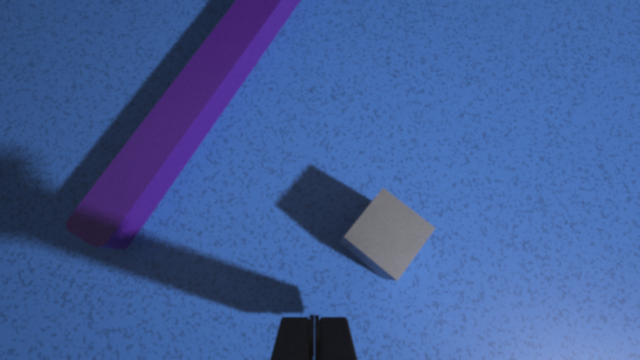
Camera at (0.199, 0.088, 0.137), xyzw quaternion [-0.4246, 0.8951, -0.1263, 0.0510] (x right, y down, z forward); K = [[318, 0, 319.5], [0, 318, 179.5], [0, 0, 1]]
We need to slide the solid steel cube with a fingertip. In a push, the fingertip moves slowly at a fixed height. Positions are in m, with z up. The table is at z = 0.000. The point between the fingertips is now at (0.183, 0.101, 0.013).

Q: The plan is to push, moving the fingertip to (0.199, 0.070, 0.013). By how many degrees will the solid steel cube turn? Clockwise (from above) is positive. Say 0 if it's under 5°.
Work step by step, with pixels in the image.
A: The push goes from (314, 327) to (351, 238).
In the image, it goes mostly up.
The center of mass is at (383, 235).
The push's line passes left of the center of mass.
Pushing up, left of the center of mass, turns it clockwise.
Answer: 12

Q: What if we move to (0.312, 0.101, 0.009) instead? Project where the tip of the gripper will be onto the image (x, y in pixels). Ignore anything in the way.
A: (134, 86)
